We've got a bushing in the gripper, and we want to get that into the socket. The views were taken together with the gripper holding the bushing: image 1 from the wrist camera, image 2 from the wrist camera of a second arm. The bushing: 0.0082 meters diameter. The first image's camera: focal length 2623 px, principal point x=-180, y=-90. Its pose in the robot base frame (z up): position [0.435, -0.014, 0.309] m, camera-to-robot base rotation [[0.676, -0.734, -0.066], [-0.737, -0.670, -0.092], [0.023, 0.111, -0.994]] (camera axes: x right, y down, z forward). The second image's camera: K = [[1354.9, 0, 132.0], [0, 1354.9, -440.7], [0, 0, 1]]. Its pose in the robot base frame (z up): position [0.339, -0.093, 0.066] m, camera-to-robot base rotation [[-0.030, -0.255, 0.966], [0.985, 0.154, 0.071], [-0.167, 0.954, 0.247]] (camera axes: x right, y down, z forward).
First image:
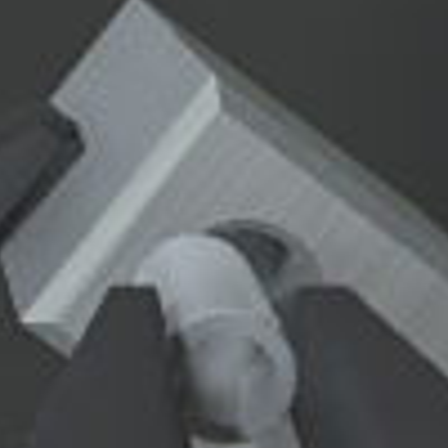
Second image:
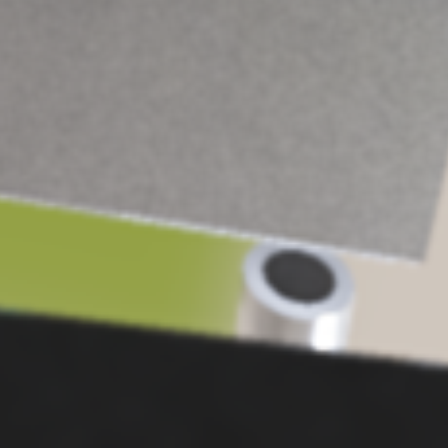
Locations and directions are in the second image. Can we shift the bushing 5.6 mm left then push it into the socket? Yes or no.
No. Tilt the bushing's rear end 3 degrees left, pivoting on its tip. Then make that move, and push it straight in.
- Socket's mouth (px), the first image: x=245, y=297
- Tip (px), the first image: x=194, y=295
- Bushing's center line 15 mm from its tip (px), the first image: x=218, y=353
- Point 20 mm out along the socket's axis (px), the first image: x=296, y=373
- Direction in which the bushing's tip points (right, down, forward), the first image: [0.05, -0.09, 1.00]
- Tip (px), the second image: x=299, y=276
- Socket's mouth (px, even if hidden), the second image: x=246, y=143
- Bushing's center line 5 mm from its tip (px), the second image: x=290, y=333
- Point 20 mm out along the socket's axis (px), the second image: x=205, y=364
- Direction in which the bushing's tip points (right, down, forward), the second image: [0.10, -0.97, -0.22]
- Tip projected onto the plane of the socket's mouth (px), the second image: x=321, y=164
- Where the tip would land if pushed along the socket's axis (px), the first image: x=174, y=262
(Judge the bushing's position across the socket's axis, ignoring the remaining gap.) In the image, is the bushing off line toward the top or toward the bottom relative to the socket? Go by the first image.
Toward the top
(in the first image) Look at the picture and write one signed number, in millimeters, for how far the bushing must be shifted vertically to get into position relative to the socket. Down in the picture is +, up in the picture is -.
+2.5 mm
